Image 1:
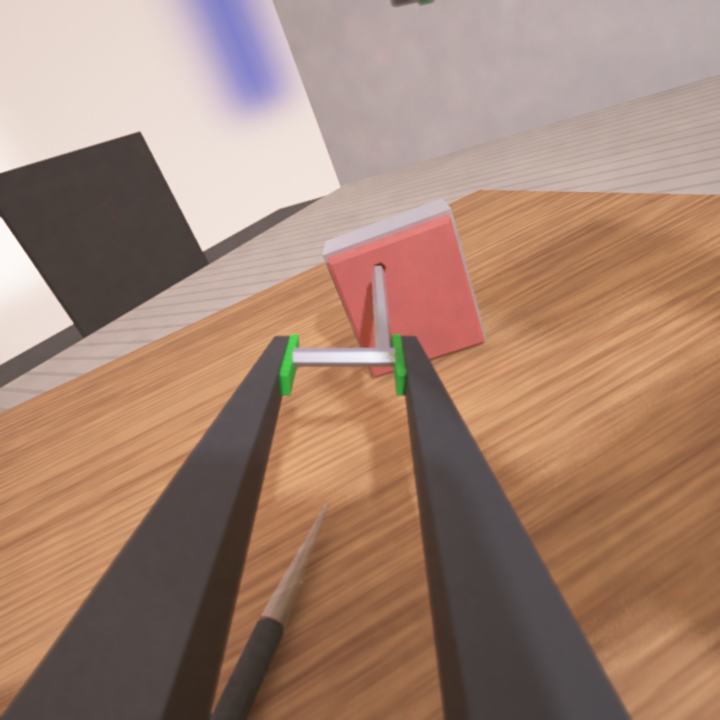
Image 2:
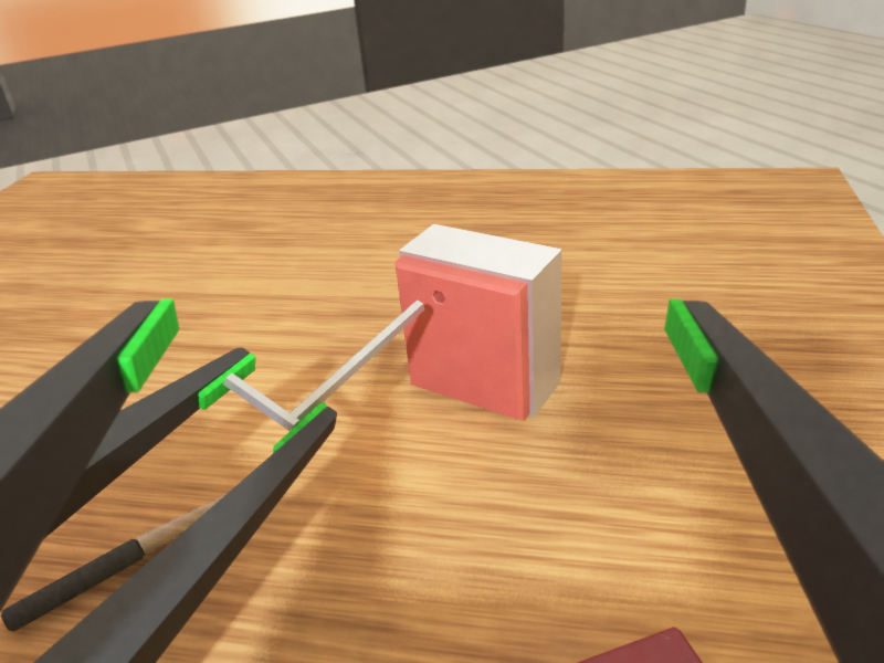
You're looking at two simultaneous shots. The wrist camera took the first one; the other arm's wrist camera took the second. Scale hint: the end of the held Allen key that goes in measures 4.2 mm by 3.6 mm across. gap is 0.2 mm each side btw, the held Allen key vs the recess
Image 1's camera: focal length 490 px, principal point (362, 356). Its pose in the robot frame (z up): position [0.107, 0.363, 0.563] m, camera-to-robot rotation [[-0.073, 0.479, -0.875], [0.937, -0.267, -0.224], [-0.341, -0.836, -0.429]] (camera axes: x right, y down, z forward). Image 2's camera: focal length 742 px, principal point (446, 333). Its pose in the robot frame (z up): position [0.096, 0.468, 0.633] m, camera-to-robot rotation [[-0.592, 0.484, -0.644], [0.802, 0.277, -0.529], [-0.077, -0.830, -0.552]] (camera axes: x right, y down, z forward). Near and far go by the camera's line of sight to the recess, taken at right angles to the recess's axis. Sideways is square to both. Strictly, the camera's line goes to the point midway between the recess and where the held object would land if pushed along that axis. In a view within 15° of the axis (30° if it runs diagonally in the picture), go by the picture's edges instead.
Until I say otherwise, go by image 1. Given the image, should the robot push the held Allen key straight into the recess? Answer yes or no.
No. Roll the held Allen key 20 degrees counterclockwise, as seen from its rear end. Shift the held Allen key 0.7 mm right and 2.7 mm farther from the camera. Then guide it straight in.
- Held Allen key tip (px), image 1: (377, 271)
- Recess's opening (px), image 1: (379, 269)
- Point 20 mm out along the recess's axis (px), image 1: (382, 288)
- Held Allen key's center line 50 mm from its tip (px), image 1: (383, 339)
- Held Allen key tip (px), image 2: (419, 305)
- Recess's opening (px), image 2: (438, 297)
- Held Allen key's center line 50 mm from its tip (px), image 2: (312, 401)
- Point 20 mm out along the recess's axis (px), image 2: (403, 329)
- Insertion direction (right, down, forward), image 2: [0.52, -0.51, 0.69]
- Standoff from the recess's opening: 10.3 mm
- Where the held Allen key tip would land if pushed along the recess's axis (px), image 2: (437, 290)
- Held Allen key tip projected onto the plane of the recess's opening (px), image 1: (376, 262)
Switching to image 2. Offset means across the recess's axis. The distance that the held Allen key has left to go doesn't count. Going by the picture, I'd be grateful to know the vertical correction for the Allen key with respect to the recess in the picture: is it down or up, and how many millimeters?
Down, 2.0 mm
